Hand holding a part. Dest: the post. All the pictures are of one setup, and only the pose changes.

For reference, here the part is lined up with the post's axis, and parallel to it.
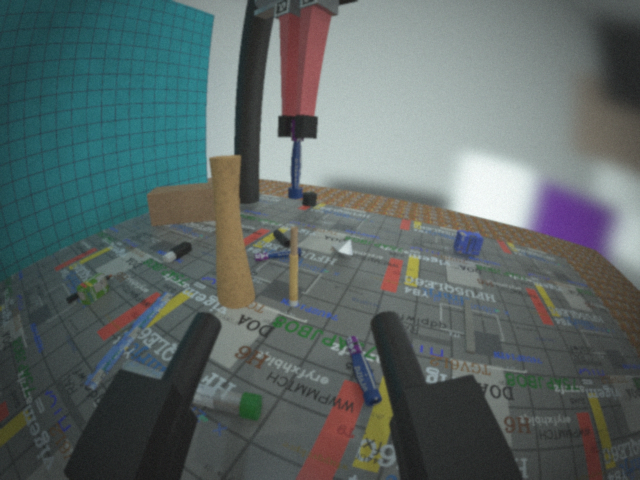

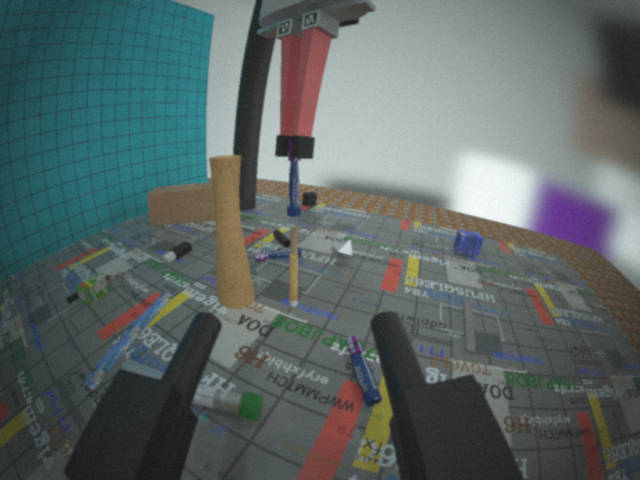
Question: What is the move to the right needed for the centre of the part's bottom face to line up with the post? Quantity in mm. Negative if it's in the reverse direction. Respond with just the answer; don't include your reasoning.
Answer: 0.5
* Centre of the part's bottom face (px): (294, 215)

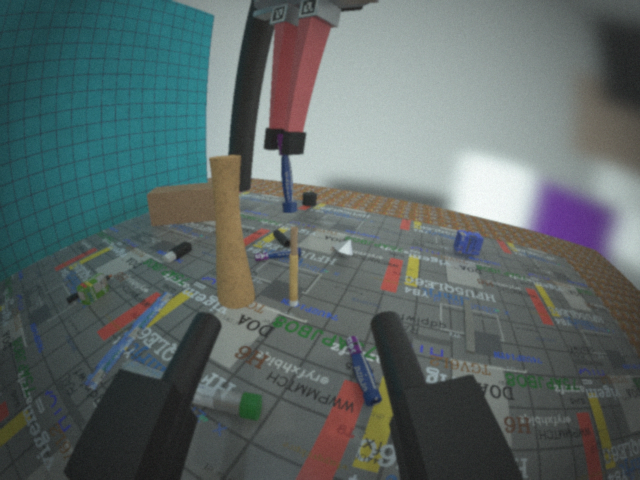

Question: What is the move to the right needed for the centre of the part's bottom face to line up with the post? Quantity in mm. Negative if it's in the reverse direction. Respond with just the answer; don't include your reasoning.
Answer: 3.8
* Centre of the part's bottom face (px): (290, 211)

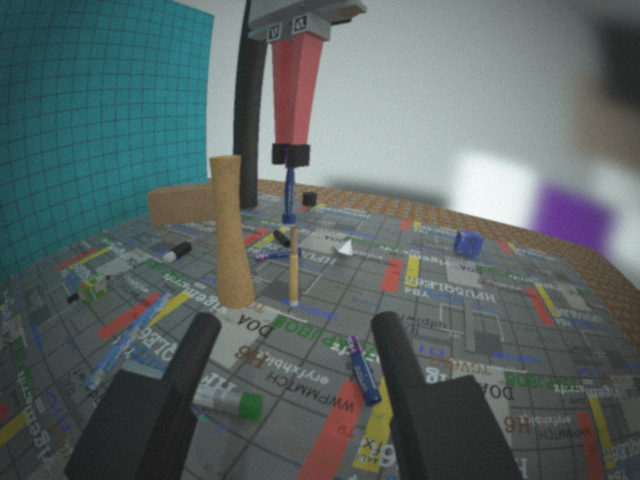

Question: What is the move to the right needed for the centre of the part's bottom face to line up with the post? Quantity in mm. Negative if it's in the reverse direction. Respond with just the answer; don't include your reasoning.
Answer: 4.6
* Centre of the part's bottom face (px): (288, 222)

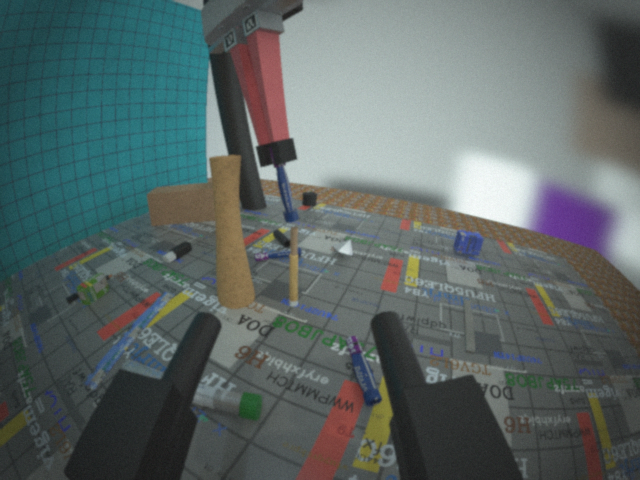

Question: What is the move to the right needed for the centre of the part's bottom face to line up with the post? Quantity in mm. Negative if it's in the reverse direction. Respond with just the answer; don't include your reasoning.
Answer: 2.0
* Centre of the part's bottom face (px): (292, 220)

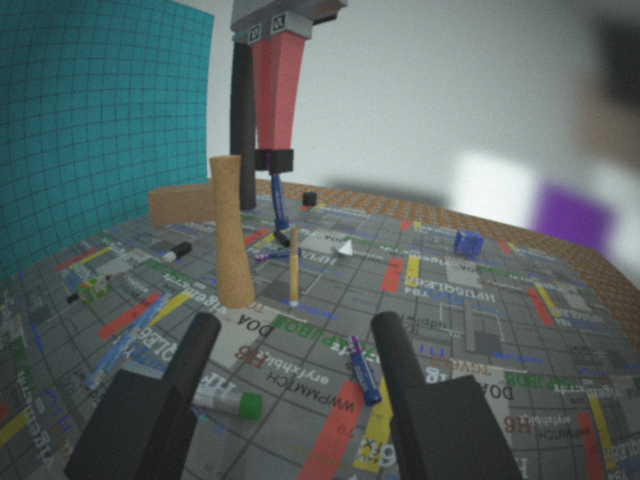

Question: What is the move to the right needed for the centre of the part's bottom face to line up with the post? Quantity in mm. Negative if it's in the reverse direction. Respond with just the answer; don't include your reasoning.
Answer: 10.2
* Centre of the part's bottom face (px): (282, 227)
